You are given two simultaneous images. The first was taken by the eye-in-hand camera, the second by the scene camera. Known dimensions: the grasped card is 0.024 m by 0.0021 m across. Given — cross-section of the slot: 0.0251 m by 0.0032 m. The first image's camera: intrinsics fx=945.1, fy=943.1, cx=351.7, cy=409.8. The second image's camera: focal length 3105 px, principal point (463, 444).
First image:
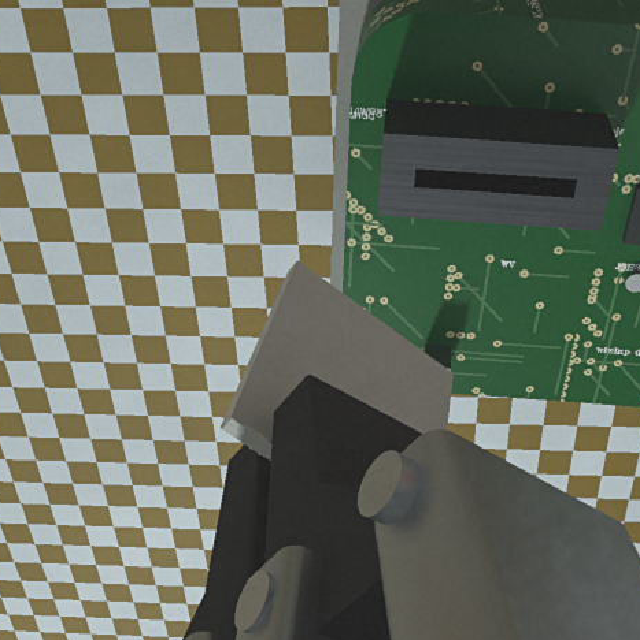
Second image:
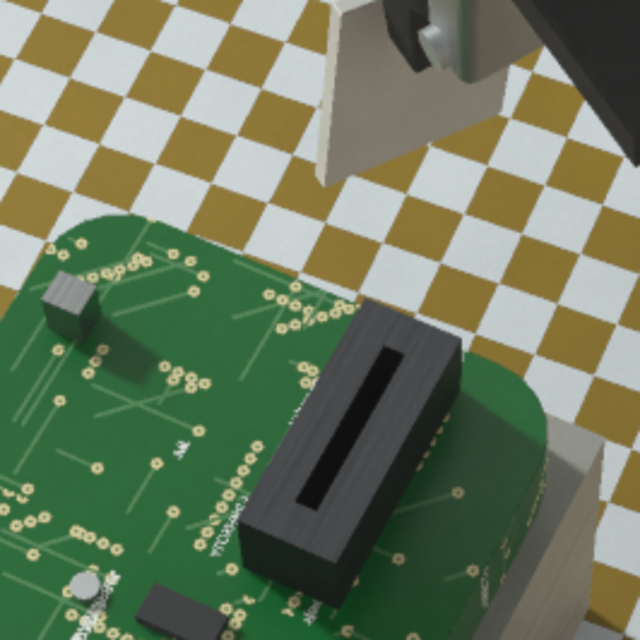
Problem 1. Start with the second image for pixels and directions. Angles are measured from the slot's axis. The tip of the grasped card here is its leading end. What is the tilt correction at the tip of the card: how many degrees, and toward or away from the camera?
3° away from the camera
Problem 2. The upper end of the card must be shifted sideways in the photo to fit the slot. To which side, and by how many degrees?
Left, 5°
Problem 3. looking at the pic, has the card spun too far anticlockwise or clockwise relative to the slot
clockwise
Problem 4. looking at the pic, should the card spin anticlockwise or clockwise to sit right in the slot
anticlockwise
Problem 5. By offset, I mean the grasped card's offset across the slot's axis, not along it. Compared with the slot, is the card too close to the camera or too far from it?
Too far
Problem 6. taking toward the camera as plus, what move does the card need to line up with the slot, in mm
+15.1 mm
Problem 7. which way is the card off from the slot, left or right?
right
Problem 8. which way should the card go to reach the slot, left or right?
left
